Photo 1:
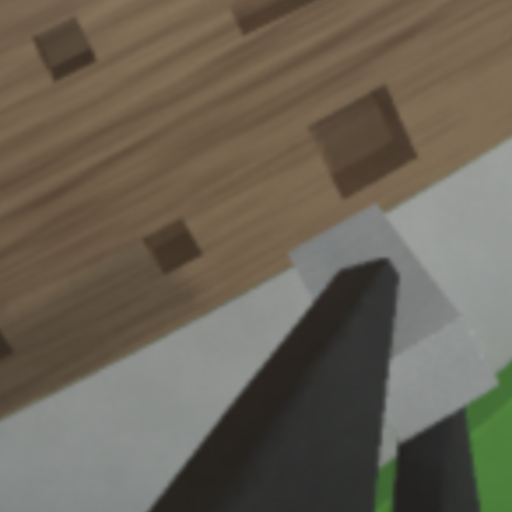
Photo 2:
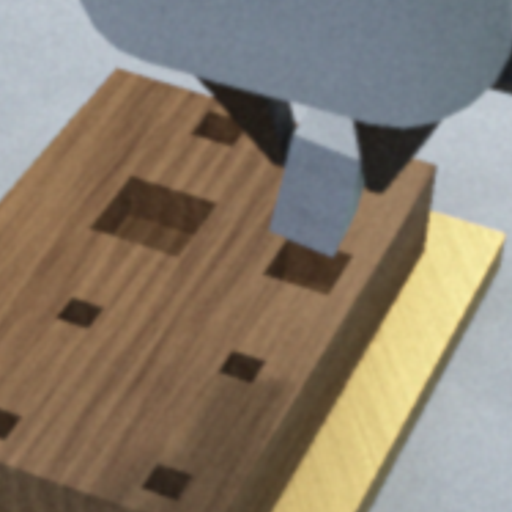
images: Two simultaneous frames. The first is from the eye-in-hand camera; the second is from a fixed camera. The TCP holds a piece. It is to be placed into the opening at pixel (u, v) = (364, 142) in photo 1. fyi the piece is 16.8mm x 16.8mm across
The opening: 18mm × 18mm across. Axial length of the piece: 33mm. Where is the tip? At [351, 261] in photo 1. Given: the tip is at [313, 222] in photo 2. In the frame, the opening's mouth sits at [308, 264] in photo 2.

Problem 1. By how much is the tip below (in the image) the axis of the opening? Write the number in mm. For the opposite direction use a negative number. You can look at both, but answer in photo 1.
11.5

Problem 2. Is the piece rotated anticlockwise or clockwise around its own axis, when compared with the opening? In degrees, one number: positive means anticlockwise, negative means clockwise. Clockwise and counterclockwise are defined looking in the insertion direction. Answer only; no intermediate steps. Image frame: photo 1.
2.4

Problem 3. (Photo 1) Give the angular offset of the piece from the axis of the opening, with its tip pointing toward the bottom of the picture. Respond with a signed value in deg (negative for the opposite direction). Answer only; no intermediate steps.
-9.5

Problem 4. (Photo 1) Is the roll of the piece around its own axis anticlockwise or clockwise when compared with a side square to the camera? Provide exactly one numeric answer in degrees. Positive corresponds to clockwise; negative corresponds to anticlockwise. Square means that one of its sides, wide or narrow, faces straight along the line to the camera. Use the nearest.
1.5
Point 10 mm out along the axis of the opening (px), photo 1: [383, 157]
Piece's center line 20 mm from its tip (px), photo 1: [396, 331]
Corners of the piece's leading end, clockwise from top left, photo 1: [287, 252], [375, 203], [411, 269], [328, 316]
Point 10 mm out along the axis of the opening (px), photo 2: [311, 234]
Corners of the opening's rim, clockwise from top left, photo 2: [289, 234], [353, 255], [328, 295], [262, 274]
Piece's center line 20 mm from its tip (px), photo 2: [328, 164]
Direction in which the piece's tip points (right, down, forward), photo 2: [-0.21, 0.71, 0.67]
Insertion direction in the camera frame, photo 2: [-0.10, 0.81, 0.58]
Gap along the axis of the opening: 27.7 mm
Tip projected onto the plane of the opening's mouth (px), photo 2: [303, 310]
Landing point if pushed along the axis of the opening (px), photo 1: [301, 206]
